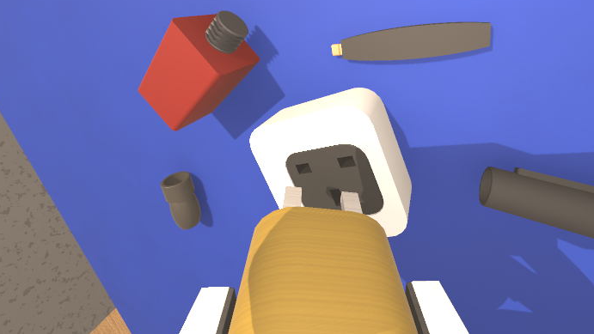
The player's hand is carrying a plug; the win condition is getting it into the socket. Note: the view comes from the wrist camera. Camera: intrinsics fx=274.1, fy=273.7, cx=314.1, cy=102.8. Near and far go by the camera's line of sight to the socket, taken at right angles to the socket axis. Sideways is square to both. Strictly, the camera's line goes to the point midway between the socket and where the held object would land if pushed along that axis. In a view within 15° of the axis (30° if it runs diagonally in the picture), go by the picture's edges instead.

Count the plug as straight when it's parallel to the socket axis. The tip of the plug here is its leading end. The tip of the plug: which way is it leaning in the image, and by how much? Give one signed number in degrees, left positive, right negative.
20.9°
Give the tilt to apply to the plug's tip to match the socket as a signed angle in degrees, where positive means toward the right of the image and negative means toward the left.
+20.9°
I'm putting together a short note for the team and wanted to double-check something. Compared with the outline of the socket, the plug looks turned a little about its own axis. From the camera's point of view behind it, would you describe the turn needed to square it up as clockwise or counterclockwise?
Counterclockwise
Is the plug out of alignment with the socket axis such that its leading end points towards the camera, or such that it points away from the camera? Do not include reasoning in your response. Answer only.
away
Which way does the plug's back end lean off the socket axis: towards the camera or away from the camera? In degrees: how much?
10.4° towards
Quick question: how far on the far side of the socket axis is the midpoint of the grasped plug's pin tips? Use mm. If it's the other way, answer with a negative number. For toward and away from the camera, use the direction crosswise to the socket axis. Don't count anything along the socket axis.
2.8
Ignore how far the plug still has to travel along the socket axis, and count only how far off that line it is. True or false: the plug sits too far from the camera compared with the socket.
True
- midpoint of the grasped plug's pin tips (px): (318, 211)
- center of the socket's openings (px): (331, 183)
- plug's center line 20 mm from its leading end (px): (319, 254)
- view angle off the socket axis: 41.7°
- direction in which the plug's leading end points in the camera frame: [-0.01, -0.35, 0.94]
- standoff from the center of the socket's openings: 15.6 mm
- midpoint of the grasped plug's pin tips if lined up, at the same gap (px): (318, 206)
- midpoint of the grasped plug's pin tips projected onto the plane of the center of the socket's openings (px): (330, 188)
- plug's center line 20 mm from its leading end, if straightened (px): (296, 251)
